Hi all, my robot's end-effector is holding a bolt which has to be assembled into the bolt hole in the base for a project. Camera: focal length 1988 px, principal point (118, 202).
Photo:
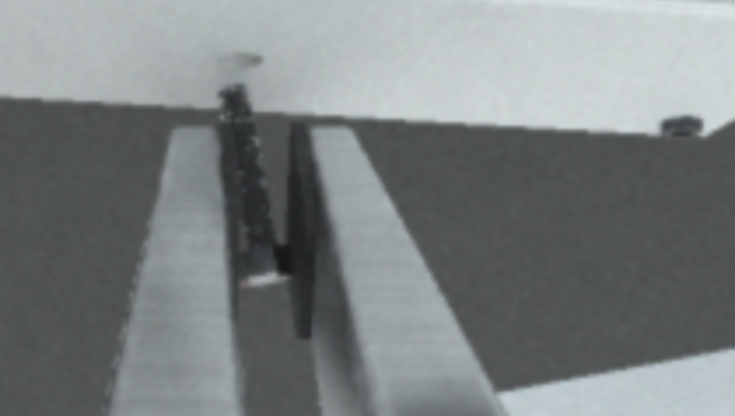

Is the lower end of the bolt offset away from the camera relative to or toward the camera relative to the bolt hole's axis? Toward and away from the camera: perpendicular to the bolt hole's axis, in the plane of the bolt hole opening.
away
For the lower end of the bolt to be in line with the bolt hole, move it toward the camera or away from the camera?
toward
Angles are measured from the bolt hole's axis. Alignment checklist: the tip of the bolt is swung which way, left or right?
left
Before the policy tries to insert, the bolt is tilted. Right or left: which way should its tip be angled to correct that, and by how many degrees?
Right, 10 degrees
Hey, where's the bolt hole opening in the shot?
(239, 60)
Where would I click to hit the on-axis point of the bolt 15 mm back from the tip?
(262, 247)
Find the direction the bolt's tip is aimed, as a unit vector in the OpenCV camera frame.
[-0.17, -0.97, 0.15]
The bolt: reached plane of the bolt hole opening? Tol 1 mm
yes
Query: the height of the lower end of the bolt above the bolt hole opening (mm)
0 mm
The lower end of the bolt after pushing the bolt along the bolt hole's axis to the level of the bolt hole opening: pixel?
(232, 83)
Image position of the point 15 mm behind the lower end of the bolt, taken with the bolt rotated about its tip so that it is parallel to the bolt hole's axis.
(234, 247)
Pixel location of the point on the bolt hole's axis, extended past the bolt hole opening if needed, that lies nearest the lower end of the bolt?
(239, 64)
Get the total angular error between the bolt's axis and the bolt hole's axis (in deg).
11 deg
